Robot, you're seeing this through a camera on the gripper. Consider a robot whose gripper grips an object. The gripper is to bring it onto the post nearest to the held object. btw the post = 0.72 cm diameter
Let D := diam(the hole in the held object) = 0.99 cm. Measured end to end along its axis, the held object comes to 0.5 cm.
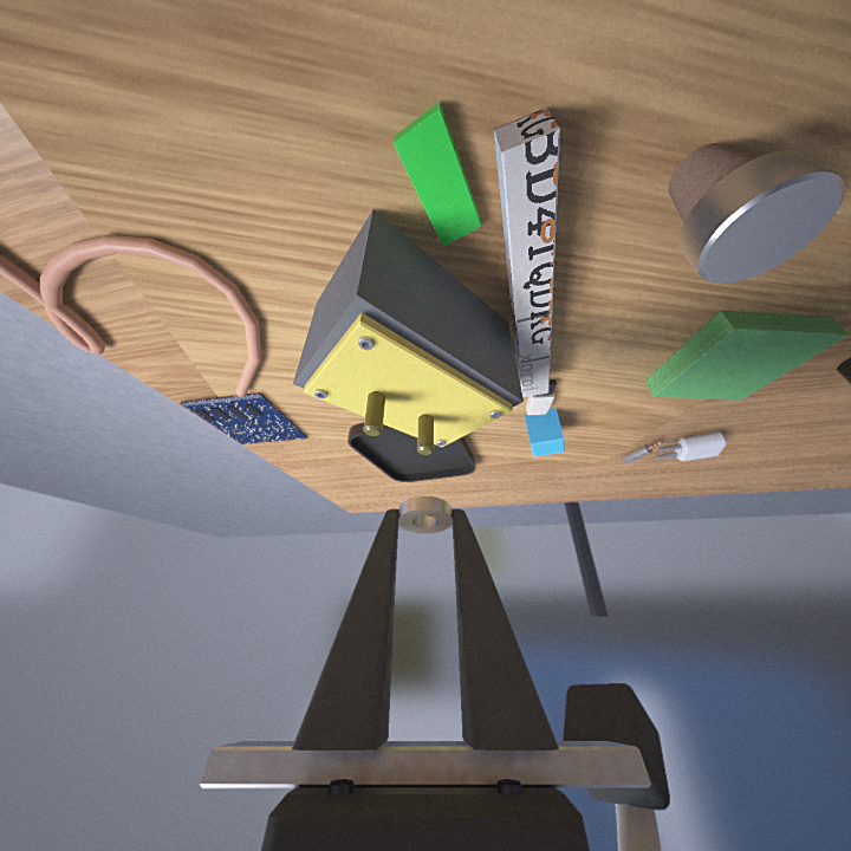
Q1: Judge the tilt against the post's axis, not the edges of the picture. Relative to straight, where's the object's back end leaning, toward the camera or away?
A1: It's leaning toward the camera.
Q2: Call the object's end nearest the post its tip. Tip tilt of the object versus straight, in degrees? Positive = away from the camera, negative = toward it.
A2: +12.3°
